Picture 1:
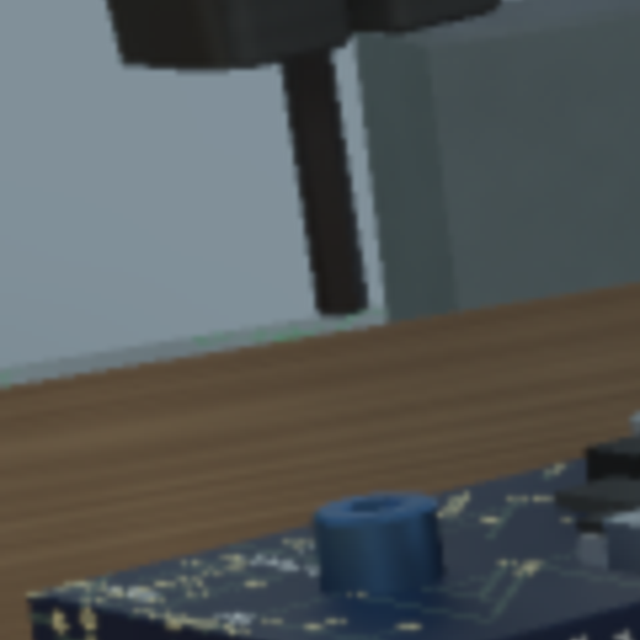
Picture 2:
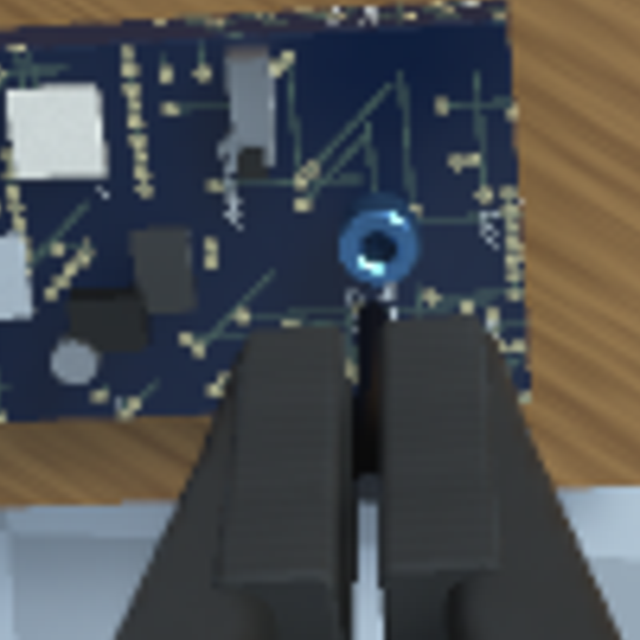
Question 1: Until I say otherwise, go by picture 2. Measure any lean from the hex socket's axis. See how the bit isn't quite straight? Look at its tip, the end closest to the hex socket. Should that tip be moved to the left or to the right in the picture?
Right

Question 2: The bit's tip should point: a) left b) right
b

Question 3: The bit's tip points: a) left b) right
a
